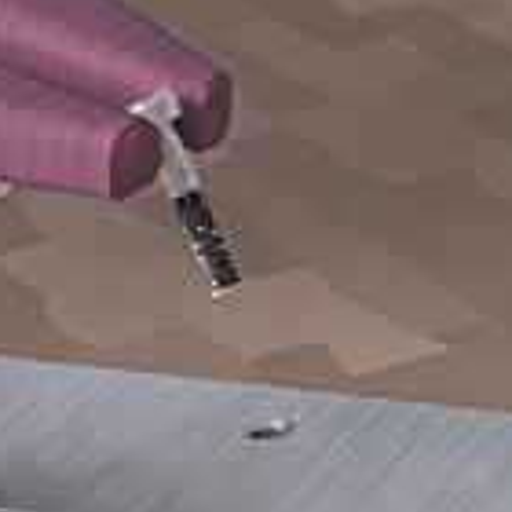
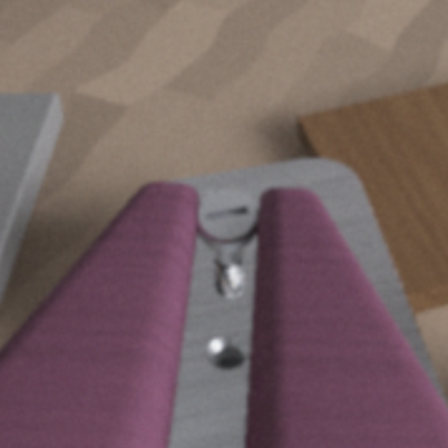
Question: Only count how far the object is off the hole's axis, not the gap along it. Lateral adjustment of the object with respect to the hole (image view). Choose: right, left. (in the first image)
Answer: Right
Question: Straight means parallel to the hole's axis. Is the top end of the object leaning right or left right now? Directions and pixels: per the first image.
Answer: Left
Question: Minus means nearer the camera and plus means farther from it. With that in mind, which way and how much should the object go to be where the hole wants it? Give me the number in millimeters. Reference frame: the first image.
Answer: -0.9 mm
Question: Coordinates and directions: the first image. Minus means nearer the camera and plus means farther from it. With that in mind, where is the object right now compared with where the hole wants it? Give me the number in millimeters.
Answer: +0.9 mm
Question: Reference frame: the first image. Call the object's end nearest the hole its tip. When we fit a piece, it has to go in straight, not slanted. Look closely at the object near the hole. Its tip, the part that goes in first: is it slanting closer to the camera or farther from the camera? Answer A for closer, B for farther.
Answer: A
